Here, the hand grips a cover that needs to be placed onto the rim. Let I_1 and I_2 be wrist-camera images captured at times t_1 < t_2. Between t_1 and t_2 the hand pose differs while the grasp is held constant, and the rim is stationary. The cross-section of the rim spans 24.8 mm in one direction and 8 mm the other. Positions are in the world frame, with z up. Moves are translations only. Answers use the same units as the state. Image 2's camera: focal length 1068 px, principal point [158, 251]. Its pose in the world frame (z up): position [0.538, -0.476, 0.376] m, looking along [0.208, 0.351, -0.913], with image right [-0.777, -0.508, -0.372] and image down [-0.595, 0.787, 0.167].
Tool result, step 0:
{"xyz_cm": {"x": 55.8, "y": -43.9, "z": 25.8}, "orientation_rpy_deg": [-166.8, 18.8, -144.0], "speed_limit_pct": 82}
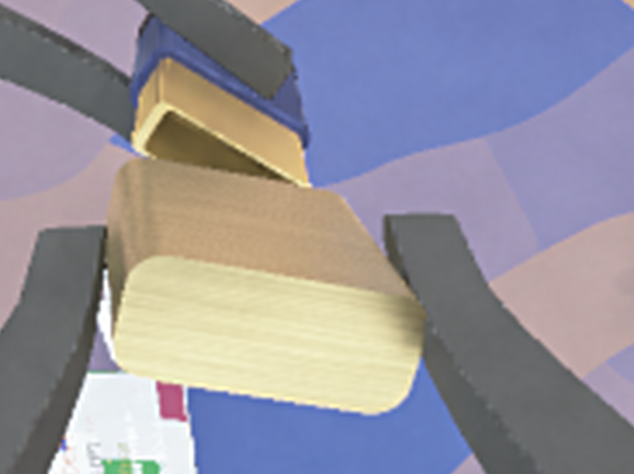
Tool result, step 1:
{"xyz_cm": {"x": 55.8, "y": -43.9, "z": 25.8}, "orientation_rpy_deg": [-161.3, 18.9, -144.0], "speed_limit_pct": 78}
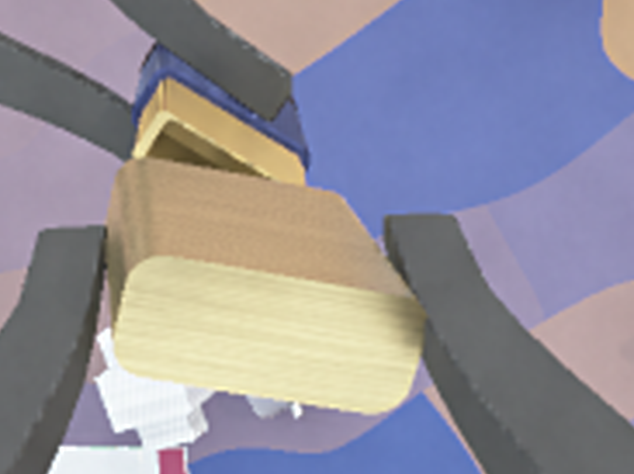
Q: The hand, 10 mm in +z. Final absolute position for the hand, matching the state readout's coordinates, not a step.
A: {"x": 55.8, "y": -43.9, "z": 26.8}
